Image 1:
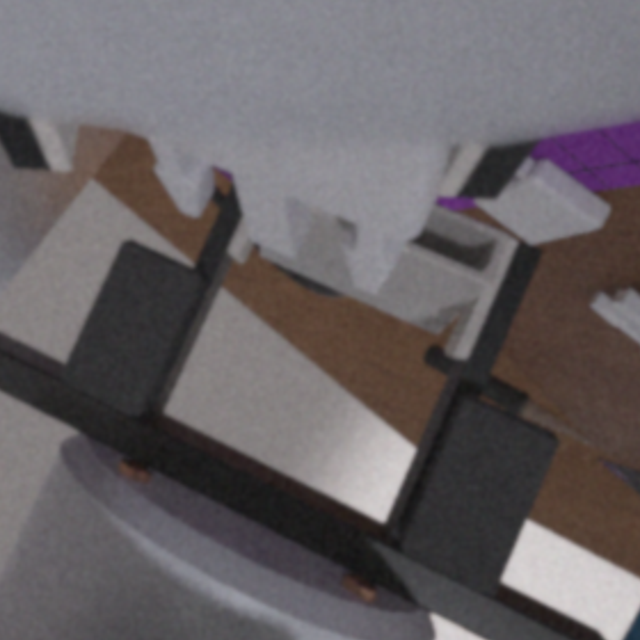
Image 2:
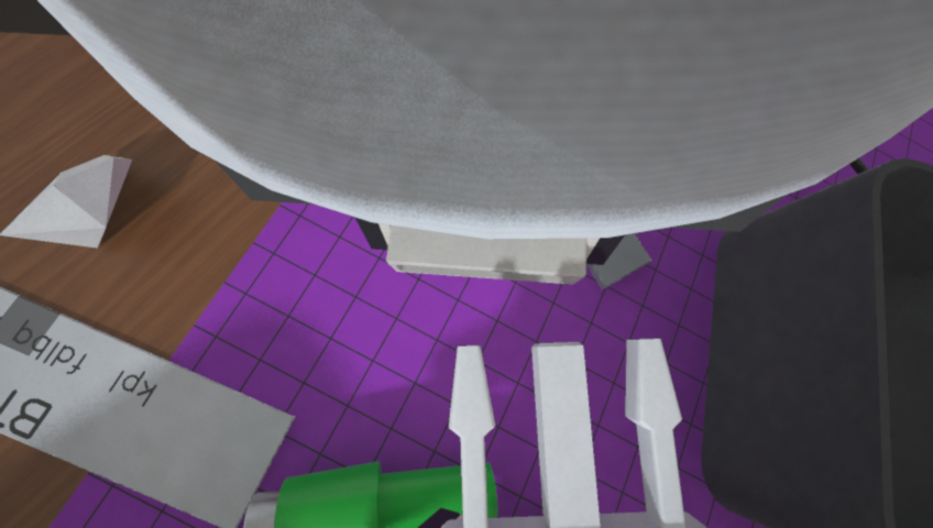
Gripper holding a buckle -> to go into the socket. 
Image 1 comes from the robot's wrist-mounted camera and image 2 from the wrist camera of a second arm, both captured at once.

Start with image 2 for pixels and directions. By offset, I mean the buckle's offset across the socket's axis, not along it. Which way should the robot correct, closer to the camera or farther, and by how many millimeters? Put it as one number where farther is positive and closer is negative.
+13 mm
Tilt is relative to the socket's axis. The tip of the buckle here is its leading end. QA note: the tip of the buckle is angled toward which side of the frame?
Left
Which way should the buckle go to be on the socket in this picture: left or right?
left
